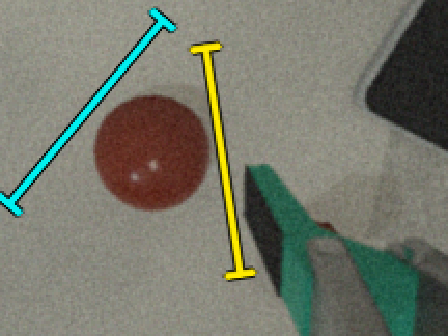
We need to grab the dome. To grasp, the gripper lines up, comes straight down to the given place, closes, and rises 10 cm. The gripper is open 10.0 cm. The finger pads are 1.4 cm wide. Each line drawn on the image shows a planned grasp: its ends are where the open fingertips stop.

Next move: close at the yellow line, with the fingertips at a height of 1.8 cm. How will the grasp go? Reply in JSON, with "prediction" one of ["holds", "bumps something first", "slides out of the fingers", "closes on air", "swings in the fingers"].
{"prediction": "closes on air"}
